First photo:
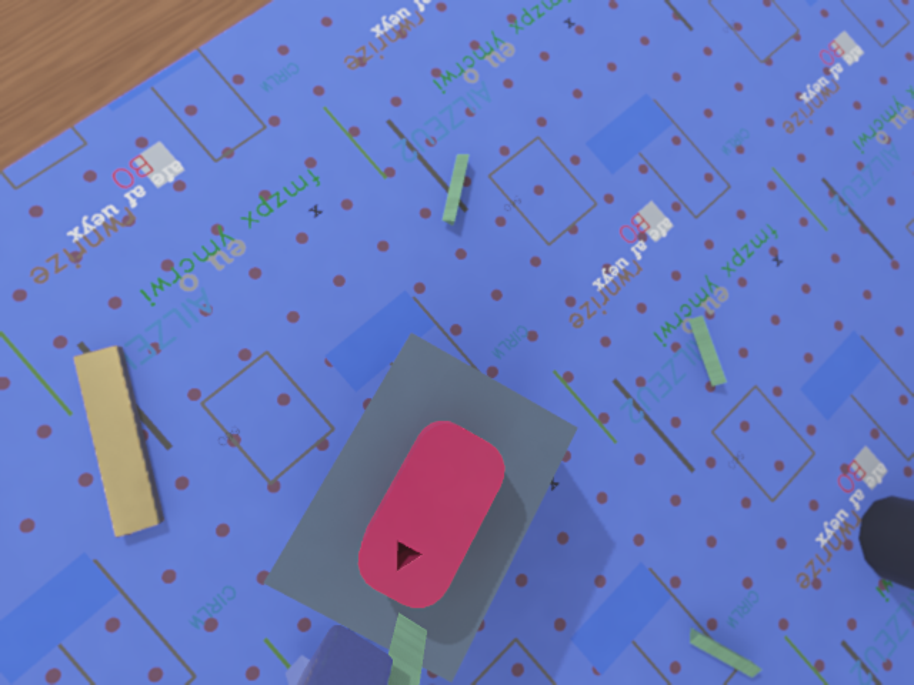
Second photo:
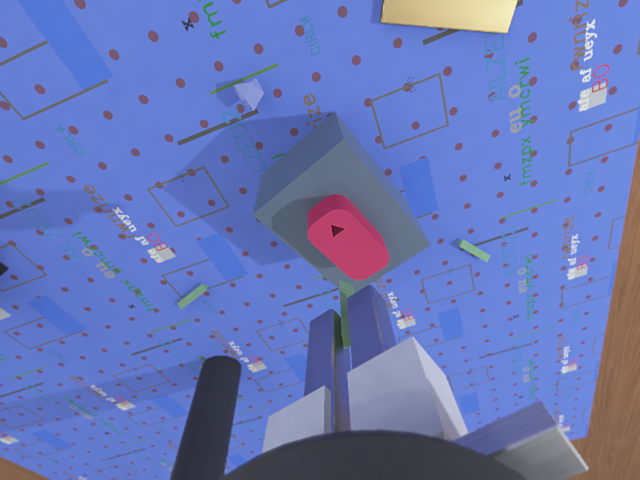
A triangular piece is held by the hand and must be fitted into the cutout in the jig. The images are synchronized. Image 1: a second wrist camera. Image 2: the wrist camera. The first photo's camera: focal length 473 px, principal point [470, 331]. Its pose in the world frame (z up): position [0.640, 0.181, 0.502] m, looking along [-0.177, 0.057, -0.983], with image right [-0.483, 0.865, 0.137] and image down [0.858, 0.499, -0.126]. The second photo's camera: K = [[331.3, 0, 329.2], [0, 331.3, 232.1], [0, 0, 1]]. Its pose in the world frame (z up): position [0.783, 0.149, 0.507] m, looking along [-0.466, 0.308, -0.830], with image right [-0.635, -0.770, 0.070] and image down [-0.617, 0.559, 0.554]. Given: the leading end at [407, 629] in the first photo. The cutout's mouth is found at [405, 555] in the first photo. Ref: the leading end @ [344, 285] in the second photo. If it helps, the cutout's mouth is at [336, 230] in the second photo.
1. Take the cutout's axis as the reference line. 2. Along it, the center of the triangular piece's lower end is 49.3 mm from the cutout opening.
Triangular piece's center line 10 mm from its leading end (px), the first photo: [401, 660]
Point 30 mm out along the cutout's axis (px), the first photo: [405, 593]
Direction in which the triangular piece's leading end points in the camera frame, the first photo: [0.00, 0.00, 1.00]
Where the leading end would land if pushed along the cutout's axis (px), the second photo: [335, 231]
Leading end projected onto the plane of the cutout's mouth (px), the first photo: [406, 556]

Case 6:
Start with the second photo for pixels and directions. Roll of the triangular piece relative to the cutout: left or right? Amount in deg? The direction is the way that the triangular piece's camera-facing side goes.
2° right

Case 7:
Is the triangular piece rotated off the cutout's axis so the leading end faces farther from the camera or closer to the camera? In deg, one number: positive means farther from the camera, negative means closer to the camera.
10

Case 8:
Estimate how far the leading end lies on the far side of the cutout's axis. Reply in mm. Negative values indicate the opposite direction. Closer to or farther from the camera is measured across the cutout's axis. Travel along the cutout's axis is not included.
0.2

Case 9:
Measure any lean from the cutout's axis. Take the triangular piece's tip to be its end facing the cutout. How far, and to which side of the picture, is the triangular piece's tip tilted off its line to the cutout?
3° to the right

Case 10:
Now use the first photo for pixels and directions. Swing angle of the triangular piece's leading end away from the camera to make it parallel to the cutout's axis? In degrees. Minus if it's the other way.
7
